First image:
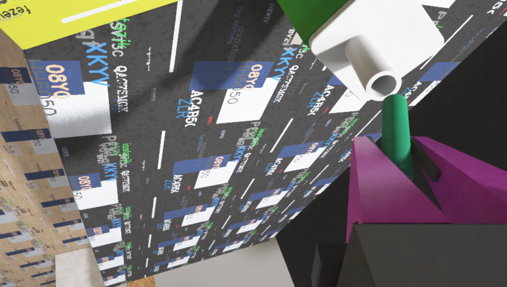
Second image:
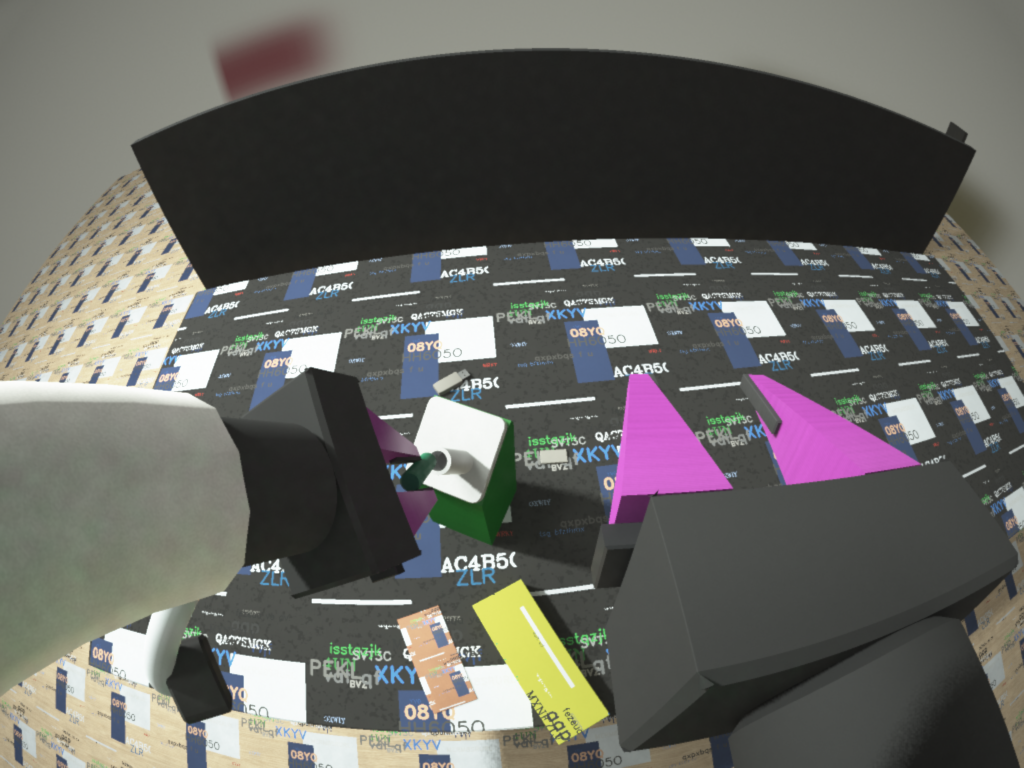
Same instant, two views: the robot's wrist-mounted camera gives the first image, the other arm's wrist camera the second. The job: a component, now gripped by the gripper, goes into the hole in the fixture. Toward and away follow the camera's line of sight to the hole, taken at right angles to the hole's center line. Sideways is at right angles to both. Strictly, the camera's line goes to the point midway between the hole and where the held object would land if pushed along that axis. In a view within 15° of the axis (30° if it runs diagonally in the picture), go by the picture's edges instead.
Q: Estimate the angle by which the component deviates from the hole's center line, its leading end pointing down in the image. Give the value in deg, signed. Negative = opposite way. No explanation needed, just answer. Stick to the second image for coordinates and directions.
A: -13

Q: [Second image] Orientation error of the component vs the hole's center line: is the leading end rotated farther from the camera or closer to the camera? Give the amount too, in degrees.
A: 12 degrees farther

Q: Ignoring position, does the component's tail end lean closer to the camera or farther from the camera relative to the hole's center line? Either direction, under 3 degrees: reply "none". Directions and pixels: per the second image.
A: Closer

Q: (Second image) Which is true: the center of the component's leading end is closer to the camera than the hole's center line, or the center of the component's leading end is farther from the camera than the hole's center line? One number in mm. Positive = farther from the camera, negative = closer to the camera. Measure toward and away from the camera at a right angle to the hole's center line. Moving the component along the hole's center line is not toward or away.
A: 0.4
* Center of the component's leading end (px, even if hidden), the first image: (394, 102)
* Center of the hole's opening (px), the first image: (383, 86)
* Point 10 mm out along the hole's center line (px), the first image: (389, 96)
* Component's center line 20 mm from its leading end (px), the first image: (395, 128)
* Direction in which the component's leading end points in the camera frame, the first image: [0.29, -0.69, 0.67]
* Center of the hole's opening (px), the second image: (437, 461)
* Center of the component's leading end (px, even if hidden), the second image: (427, 460)
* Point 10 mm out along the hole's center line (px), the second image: (431, 460)
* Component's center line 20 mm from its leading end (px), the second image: (421, 468)
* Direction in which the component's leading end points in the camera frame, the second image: [-0.01, -0.05, 1.00]
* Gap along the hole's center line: 16.3 mm
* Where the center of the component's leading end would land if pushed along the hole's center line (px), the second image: (437, 461)
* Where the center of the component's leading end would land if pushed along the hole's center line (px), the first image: (383, 85)

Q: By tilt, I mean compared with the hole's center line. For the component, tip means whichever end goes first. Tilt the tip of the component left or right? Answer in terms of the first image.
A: Left
